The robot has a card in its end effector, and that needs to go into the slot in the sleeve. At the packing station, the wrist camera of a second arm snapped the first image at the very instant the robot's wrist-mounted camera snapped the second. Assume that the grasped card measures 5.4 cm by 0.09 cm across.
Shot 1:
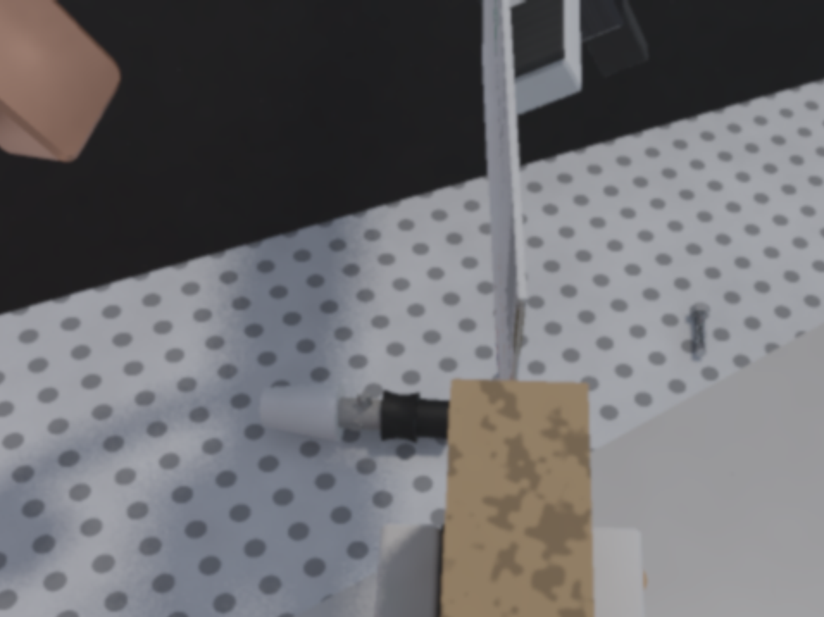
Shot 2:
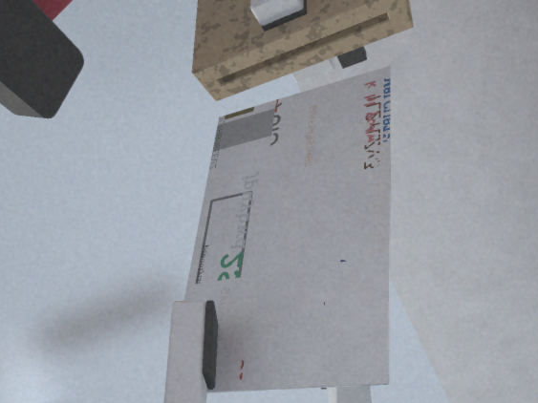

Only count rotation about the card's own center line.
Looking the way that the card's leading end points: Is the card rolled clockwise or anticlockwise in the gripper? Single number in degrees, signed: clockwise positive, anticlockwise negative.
-30
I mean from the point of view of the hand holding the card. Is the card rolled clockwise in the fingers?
No
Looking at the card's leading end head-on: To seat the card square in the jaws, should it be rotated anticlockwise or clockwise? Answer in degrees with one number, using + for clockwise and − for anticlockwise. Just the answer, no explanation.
-30
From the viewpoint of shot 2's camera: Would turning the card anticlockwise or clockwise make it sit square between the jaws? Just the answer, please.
Clockwise
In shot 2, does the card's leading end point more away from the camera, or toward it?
Away
